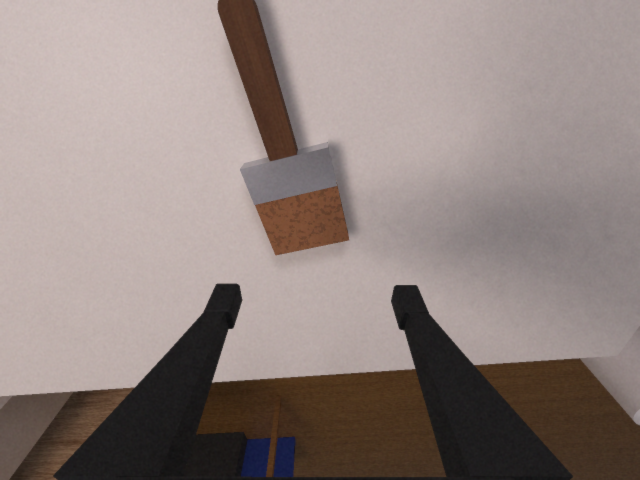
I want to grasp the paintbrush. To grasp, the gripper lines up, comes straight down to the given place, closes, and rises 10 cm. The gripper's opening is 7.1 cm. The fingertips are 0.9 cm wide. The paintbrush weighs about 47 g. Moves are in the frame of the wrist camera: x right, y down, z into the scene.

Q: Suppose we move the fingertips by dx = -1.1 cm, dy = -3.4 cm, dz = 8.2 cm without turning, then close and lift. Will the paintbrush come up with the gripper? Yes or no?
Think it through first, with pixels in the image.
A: Open fingertips: [256, 228] and [350, 229]
Their height above the table: 0.5 cm
Way in: clear.
The fingers overlap it by 0.7 cm from their tips.
Width at the pads: 6.1 cm
Once gripped, the pads press on it about 10° from head-on.
Weight: about 47 g
Center of mass: [288, 170], 4.7 cm horizontally from the middle of where it's gripped
The pads can hold that.
Answer: Yes

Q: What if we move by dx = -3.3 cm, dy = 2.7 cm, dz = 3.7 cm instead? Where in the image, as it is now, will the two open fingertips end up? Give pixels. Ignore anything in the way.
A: [204, 325] and [322, 326]

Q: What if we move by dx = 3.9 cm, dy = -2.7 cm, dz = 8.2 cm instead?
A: [322, 236] and [416, 237]

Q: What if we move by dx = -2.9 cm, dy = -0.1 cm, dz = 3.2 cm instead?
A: [207, 280] and [329, 281]

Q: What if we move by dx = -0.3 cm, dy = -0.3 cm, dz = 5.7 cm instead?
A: [260, 271] and [366, 272]

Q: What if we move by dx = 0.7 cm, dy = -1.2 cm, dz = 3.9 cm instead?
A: [270, 260] and [386, 261]

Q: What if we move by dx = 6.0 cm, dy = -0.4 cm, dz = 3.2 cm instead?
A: [360, 274] and [481, 275]

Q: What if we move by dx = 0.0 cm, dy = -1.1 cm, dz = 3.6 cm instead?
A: [258, 262] and [376, 263]

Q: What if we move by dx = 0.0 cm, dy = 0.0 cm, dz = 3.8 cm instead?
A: [258, 280] and [376, 281]
